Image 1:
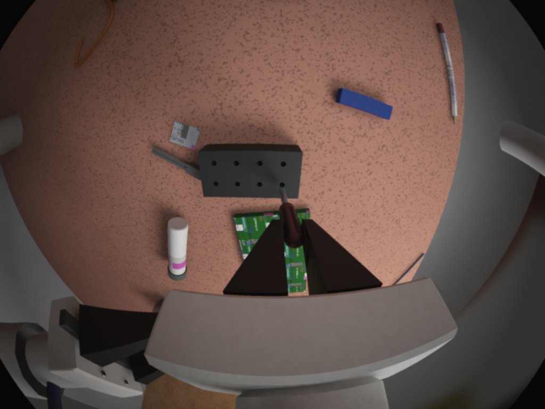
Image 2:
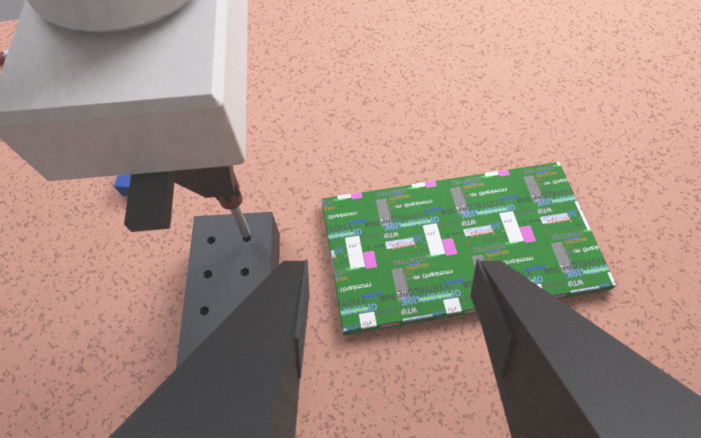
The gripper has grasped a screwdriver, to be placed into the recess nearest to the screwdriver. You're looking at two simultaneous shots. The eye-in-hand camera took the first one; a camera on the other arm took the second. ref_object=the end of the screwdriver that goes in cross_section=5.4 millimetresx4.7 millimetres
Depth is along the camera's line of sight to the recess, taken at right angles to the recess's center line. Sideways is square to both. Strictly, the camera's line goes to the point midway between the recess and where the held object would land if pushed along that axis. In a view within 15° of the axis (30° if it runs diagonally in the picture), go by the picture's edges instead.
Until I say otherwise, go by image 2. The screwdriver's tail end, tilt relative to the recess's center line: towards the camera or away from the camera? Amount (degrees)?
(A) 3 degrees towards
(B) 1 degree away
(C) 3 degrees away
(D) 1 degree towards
C

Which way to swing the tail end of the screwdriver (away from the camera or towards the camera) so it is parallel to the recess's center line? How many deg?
Towards, 3 degrees

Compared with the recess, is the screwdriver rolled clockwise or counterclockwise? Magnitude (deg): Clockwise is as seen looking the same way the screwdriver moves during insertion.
Hard to tell from this view: probably between 14 degrees clockwise and 16 degrees counterclockwise. I'd look again from closer, or from another side.

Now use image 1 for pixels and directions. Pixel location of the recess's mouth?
(282, 184)

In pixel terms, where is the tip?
(281, 189)

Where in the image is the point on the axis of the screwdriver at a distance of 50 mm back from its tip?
(289, 219)

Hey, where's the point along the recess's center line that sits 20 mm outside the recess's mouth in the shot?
(283, 194)

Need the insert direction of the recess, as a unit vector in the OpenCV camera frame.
[-0.02, -0.50, 0.86]

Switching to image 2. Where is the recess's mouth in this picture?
(246, 238)

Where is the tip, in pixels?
(246, 233)

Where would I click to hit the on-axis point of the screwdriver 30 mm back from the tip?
(233, 205)

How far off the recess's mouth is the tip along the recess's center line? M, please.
0.0074 m

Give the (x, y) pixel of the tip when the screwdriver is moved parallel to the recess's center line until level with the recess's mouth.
(249, 239)

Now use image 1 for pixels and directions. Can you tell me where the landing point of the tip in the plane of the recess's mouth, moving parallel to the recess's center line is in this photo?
(281, 186)
